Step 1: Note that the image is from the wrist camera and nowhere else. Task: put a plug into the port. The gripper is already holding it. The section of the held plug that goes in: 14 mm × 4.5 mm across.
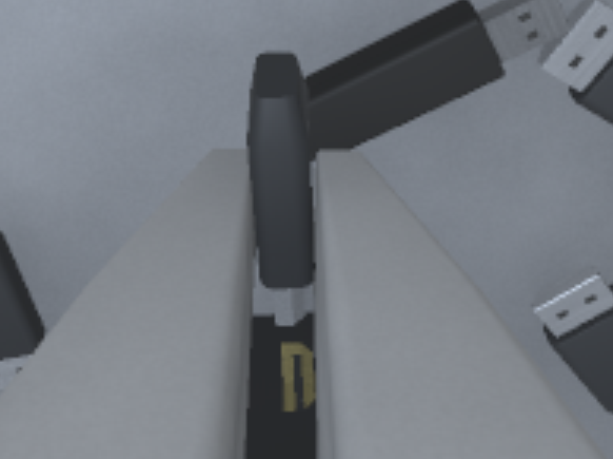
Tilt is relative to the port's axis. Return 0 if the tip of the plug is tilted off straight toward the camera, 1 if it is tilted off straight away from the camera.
1

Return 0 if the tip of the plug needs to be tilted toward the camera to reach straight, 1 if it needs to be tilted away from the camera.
0

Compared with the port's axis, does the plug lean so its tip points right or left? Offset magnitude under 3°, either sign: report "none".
none

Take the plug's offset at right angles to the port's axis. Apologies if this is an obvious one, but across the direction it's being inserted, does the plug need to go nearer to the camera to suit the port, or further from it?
nearer

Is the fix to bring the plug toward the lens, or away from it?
Toward the lens, 2 mm.

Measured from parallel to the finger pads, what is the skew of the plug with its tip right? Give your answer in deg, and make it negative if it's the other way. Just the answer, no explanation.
4

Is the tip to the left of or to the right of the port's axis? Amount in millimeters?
0 mm
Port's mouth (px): [297, 375]
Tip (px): [290, 293]
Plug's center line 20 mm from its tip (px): [283, 191]
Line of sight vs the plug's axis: 47°
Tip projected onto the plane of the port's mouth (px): [296, 364]
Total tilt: 3°
